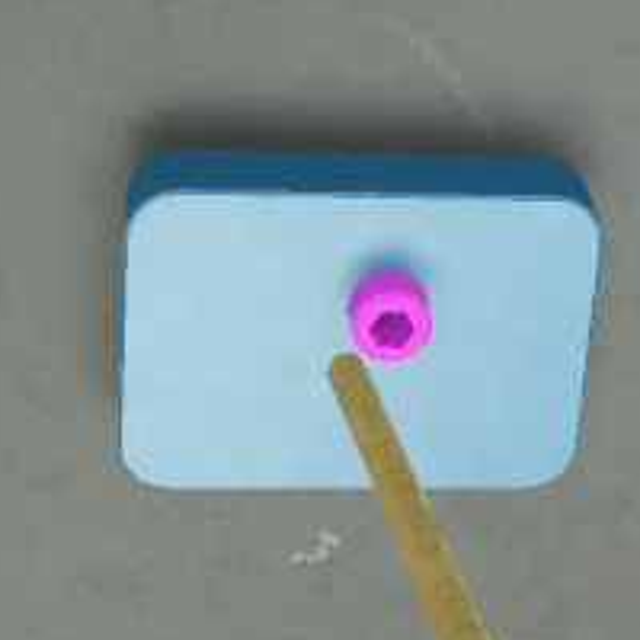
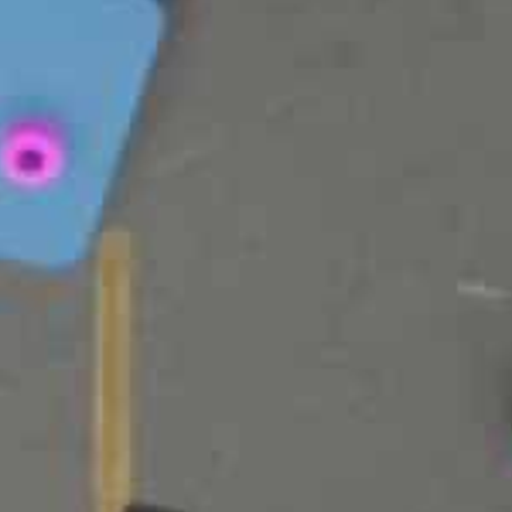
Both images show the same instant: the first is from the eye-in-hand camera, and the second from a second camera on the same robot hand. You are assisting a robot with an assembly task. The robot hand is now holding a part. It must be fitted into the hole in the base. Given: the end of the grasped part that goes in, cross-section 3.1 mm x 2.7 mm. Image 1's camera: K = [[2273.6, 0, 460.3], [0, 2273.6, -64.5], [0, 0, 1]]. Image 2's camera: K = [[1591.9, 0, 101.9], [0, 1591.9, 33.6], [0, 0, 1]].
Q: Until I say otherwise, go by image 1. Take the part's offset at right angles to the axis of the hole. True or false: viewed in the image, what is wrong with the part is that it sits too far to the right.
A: False
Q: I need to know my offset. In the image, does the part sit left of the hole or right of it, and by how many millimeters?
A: Left of it, 4.1 mm
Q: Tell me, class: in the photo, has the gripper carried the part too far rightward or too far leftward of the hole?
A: It has carried it too far leftward.
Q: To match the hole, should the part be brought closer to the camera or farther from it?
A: Farther
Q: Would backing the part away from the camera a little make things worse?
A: No
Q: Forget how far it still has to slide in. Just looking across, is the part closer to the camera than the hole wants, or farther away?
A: closer
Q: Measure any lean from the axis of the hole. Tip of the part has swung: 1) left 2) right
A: 1
